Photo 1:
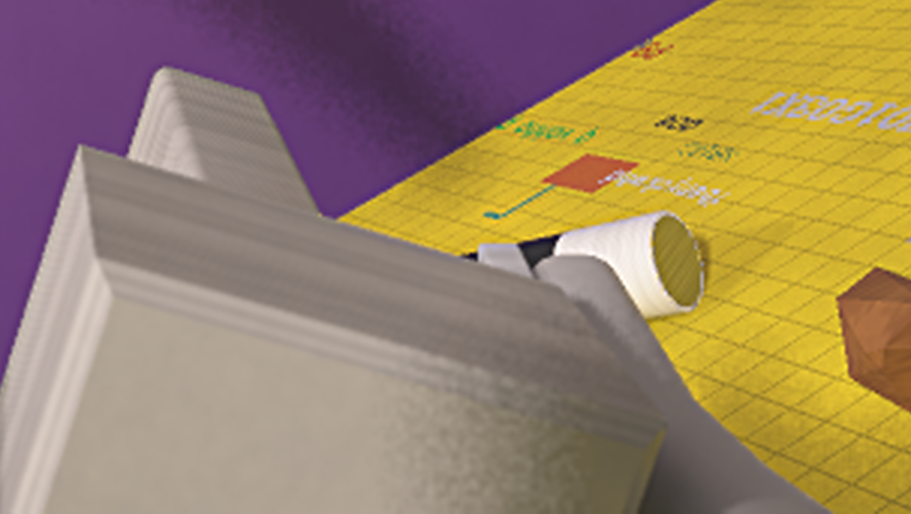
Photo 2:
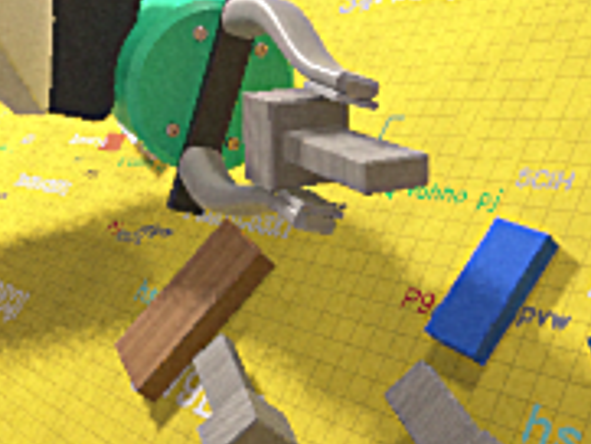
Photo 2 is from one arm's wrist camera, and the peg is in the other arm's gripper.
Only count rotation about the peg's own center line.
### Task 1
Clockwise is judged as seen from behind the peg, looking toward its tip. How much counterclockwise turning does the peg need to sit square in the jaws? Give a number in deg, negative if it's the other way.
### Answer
18
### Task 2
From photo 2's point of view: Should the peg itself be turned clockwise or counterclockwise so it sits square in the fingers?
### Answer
Clockwise
